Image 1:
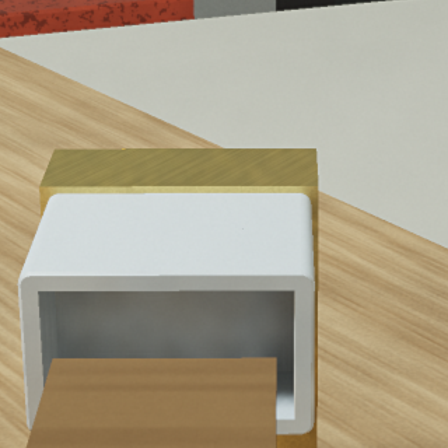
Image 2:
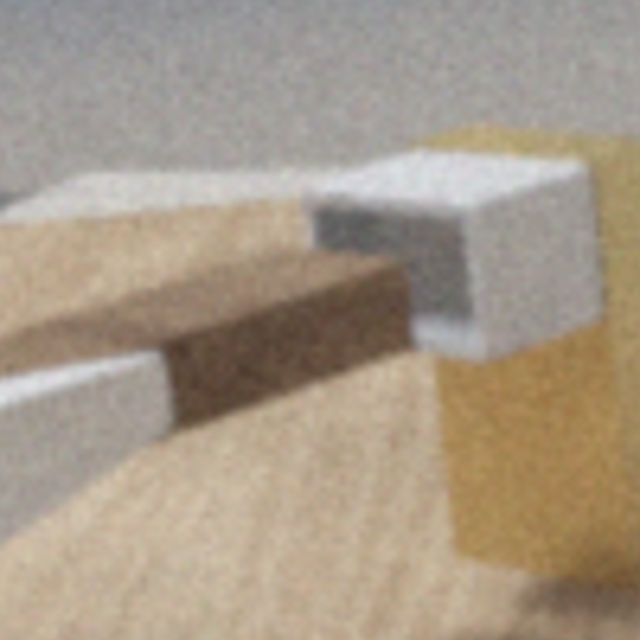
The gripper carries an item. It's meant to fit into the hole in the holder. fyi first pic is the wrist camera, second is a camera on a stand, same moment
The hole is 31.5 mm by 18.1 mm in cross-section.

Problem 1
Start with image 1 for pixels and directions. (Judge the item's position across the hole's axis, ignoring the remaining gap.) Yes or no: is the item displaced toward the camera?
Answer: No
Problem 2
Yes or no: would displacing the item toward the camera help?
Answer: Yes
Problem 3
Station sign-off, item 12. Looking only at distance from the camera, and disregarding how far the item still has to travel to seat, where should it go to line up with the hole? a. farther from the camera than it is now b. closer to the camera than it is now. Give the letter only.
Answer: b
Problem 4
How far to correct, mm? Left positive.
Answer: 1 mm
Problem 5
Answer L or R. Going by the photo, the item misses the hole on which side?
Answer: R
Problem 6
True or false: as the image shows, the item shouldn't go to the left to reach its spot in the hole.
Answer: False
